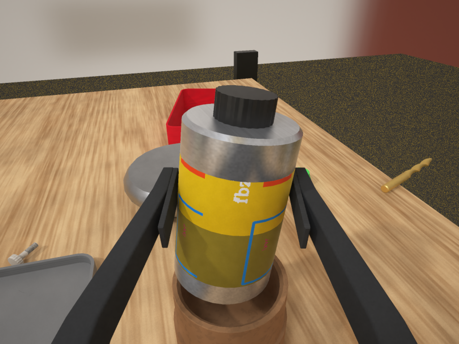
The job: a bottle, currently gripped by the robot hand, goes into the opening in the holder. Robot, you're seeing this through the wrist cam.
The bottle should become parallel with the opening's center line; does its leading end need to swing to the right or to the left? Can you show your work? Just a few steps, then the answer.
Leading end at (222, 267)
50 mm back along its center line: (232, 193)
If it were straight, that would be at (220, 197)
The difference has a component of 12.5 px to the right
At about 1.99 px/mm, that's 12.5 / 1.99 = 6.3 mm
Its tail end leans asin(6.3 / 50) = 7° that way, so its leading end points to the left
So: right

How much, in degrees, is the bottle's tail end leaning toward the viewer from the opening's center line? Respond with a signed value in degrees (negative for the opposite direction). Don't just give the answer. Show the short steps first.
If it were straight, the bottle would be seen about 41° from end-on
It's seen about 47° from end-on
Its tail end leans 47 - 41 = 6° away from the viewer, so its leading end points toward the viewer
So: -6
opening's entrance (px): (230, 277)
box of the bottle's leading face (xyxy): [177, 239, 265, 303]
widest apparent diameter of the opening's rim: 100 px
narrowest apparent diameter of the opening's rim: 81 px
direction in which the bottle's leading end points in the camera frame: [-0.12, 0.89, 0.44]
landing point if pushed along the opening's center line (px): (222, 277)
